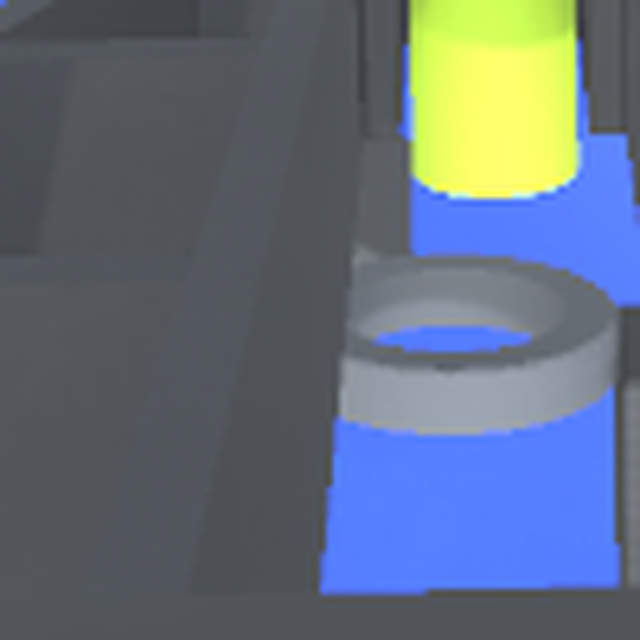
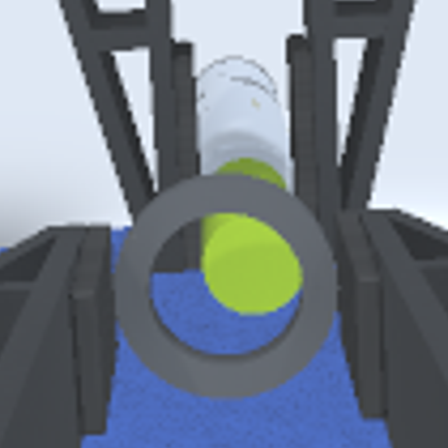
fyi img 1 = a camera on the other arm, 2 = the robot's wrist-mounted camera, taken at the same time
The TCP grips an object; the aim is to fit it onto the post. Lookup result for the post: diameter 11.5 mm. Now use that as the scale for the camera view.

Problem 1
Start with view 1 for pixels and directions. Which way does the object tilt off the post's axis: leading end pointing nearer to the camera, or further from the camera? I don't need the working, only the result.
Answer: further
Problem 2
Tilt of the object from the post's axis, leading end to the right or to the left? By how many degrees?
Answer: right, 1.4 degrees
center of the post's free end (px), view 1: (495, 168)
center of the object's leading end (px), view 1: (452, 308)
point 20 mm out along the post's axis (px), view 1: (501, 435)
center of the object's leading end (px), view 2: (226, 280)
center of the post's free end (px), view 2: (254, 264)
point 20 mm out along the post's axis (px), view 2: (260, 312)
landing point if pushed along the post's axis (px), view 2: (224, 258)
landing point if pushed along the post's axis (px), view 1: (449, 174)
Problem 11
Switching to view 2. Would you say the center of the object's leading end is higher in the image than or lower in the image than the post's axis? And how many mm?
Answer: higher, 0.7 mm
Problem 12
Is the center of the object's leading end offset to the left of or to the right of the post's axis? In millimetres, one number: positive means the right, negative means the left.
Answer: -3.3
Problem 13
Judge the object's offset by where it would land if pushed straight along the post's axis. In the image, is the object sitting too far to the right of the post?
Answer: No
